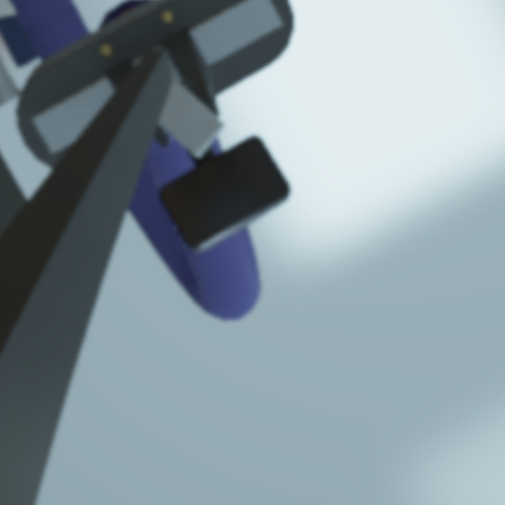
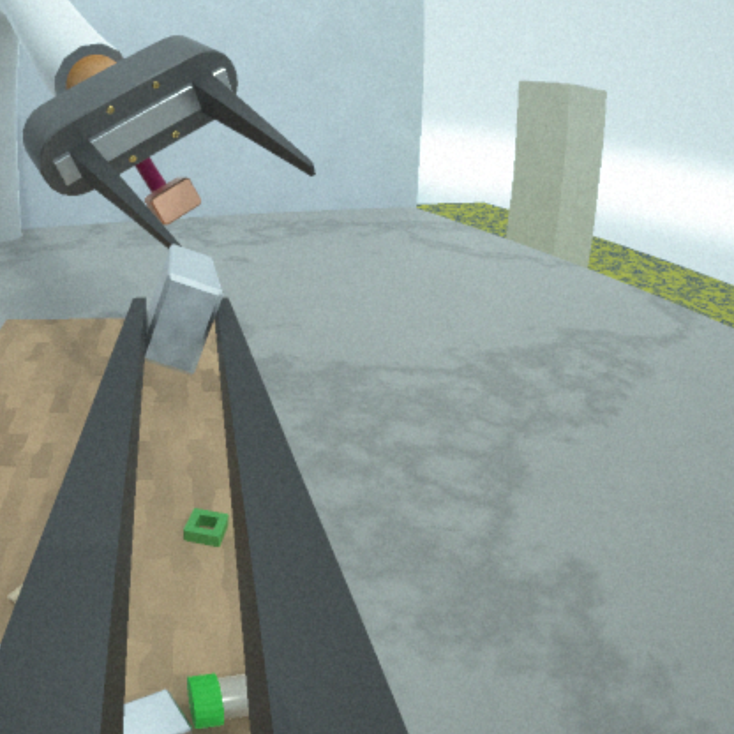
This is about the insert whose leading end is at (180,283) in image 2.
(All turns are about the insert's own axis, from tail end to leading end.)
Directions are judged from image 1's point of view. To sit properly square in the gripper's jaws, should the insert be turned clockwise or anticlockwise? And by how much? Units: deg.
20° clockwise

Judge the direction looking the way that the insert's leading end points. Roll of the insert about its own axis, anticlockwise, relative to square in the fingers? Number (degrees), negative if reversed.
-20

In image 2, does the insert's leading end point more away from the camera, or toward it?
away

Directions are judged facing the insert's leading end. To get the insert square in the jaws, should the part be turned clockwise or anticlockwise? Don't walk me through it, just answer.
clockwise

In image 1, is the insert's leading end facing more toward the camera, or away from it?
toward

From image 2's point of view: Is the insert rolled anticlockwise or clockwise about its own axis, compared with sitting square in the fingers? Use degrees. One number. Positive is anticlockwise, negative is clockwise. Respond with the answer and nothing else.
-20
